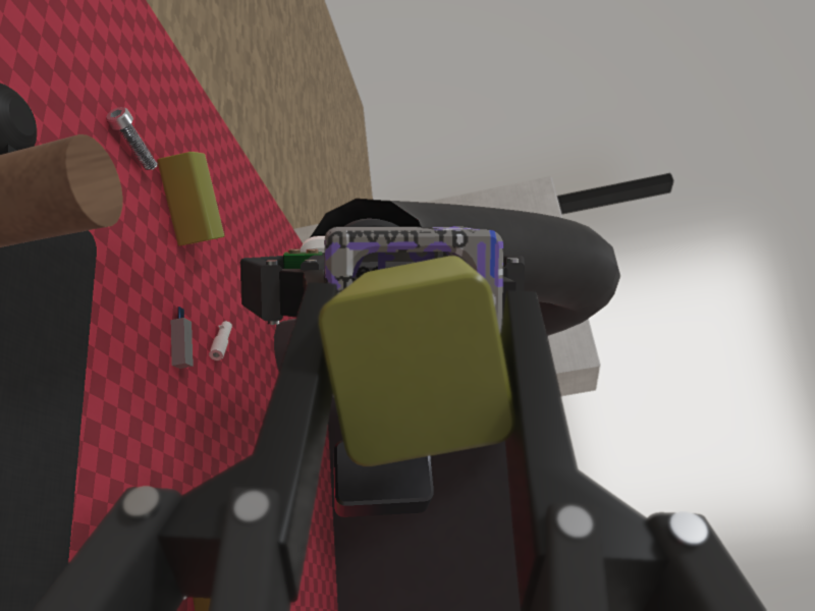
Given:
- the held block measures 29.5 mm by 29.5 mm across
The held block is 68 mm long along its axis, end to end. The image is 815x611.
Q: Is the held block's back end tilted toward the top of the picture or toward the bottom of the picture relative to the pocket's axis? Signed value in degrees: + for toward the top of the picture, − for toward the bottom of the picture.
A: +2
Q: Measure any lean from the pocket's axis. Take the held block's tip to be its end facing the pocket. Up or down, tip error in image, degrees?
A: Down 2°
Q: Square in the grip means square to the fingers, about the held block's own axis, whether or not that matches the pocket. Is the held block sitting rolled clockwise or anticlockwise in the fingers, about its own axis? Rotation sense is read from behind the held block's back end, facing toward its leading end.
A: Anticlockwise
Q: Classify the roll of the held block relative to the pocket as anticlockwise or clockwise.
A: Anticlockwise
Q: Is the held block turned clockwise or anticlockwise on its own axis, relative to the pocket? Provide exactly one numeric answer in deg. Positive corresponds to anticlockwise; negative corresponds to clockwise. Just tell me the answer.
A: +11
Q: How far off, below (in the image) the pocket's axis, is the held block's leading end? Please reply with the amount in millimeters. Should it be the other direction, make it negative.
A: -2.8
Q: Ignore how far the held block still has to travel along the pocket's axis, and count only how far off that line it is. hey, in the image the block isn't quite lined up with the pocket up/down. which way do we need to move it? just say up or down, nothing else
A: down
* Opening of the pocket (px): (412, 311)
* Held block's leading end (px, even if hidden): (419, 317)
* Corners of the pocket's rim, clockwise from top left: (352, 252), (471, 251), (470, 368), (353, 372)
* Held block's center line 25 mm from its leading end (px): (419, 332)
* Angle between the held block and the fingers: 35 degrees
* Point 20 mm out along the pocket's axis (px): (422, 322)
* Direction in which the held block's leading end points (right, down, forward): [0.03, -0.10, 0.99]
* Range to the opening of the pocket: 20.8 cm
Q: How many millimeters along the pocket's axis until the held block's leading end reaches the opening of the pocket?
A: Can't tell exactly from nearly end-on: about 21 to 43 mm. A look from the side would settle it.
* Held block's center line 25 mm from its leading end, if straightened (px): (435, 334)
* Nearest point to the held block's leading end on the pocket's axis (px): (426, 327)
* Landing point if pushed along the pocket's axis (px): (406, 303)
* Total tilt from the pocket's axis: 9 degrees
